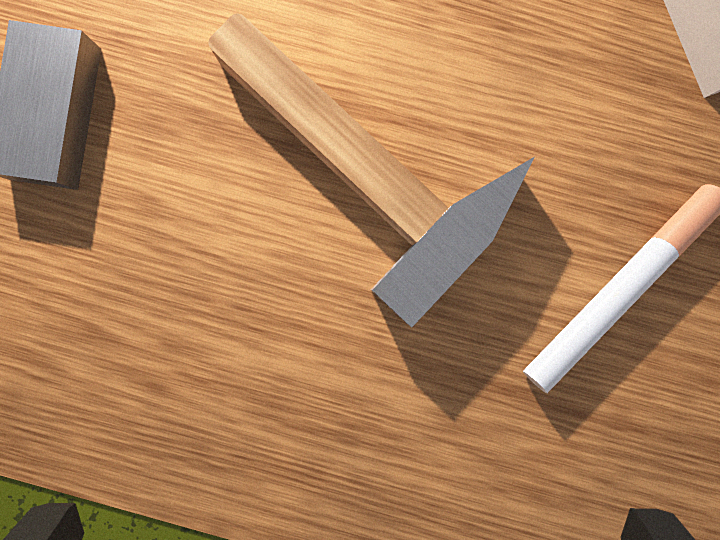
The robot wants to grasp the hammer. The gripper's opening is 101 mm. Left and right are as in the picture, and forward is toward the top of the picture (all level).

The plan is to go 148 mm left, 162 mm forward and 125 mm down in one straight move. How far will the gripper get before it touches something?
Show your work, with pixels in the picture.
Path of the gripper's tip: (353, 520) to (32, 26)
Height above the table: 171 mm to 47 mm
Nothing is in the way.
Answer: All the way
